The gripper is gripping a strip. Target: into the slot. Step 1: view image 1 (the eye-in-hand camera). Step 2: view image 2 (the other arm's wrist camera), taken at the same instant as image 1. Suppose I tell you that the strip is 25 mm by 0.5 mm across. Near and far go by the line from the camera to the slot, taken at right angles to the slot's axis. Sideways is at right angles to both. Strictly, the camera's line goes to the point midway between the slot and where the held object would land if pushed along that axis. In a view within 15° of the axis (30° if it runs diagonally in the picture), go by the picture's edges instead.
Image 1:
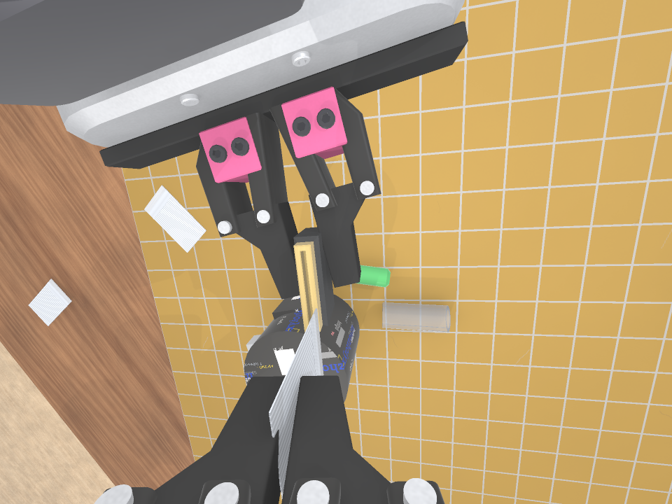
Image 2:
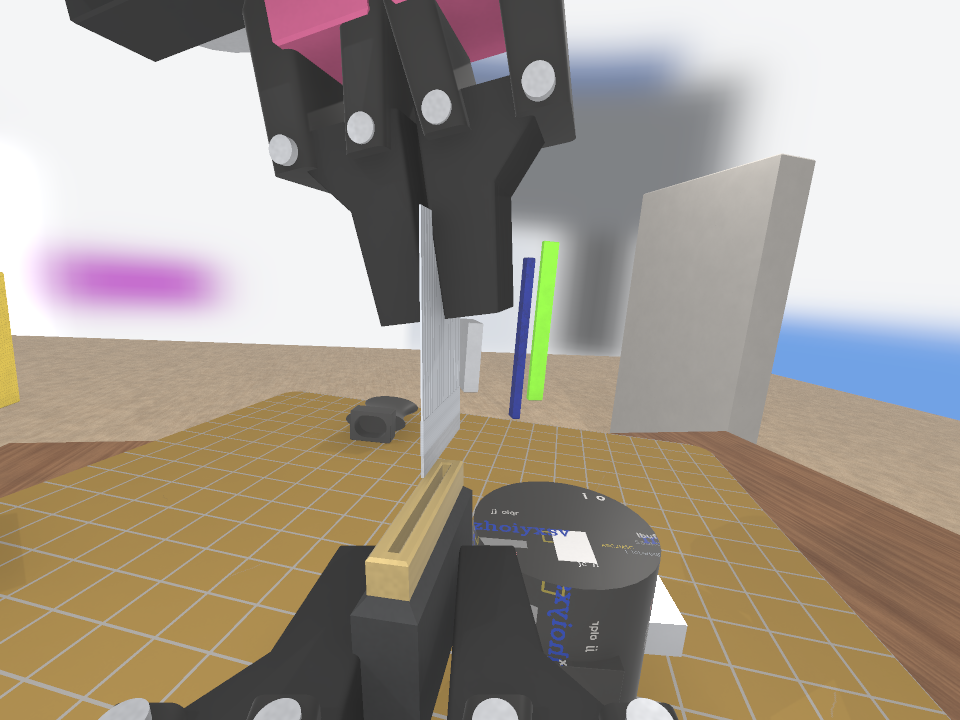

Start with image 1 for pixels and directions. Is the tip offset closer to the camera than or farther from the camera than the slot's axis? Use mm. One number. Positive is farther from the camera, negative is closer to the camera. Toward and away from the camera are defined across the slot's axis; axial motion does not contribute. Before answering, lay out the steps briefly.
Image 1: tip at (319, 342), slot at (307, 290)
Image 2: tip at (443, 449), slot at (424, 498)
Let g be the gap along the axis, d the offset away from image 1's camera, and s the offset to the right in image 1
s ≈ 10.4 mm
In image 1 it looks 13.0 mm out along the axis: 0.43 g + 0.9 d - 0.12 s = 13.0
In image 2 it looks 9.0 mm out along the axis: 0.88 g + 0.34 d + 0.34 s = 9.0
Solving: g = 0.1 mm, d = 15.8 mm
Answer: 15.8
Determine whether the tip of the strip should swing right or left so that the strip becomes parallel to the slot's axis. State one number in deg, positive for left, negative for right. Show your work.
Tip at (319, 342)
30 mm back along its center line: (296, 411)
If it were straight, that would be at (298, 411)
The difference has a component of 1.3 px left
At about 4.2 px/mm, that's 1.3 / 4.2 = 0.3 mm
Its rear end leans asin(0.3 / 30) = 1° that way, so its tip points right
Answer: 1
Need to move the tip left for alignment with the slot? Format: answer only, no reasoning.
Yes
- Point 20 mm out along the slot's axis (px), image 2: (422, 371)
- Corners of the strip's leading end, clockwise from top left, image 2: (456, 429), (459, 429), (424, 476), (422, 476)
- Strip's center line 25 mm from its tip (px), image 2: (443, 323)
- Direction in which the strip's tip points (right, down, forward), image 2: [-0.02, 0.98, 0.18]
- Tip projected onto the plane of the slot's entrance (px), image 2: (443, 450)
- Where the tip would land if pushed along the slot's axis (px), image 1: (319, 342)
